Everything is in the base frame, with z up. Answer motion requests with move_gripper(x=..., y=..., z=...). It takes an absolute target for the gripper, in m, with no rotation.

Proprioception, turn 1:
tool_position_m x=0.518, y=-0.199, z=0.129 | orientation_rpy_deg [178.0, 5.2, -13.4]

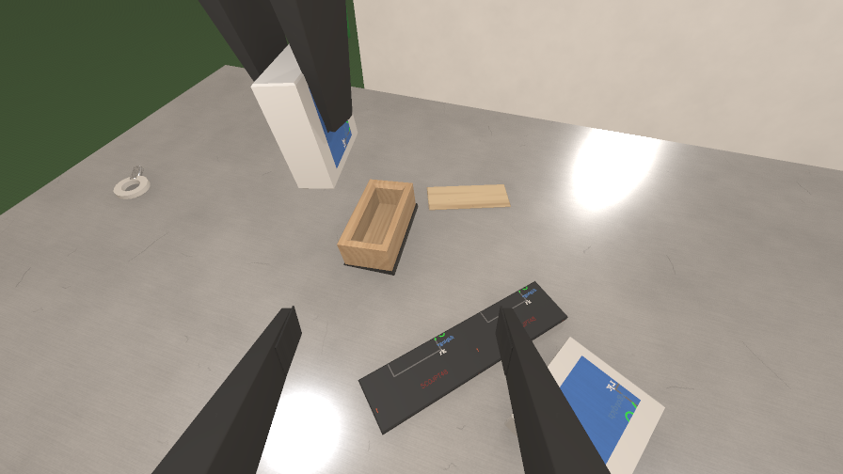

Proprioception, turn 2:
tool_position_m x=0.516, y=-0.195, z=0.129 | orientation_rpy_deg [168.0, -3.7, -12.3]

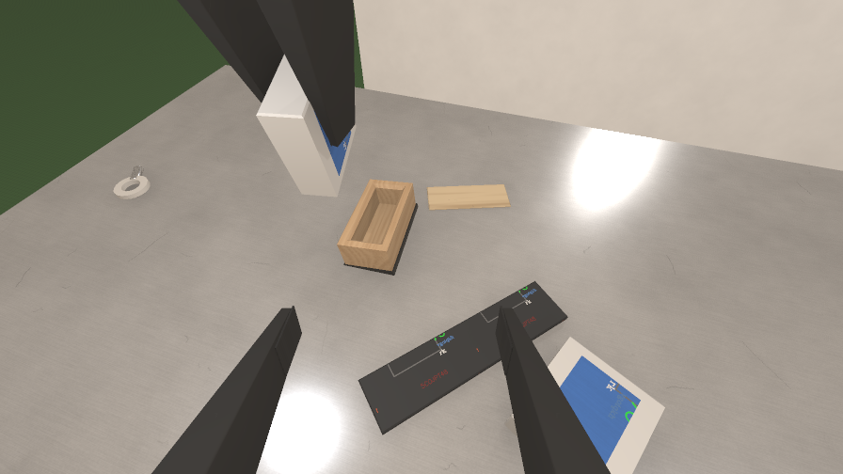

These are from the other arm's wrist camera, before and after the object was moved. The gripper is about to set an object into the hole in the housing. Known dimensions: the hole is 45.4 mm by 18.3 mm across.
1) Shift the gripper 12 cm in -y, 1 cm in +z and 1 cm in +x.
move_gripper(x=0.526, y=-0.315, z=0.139)
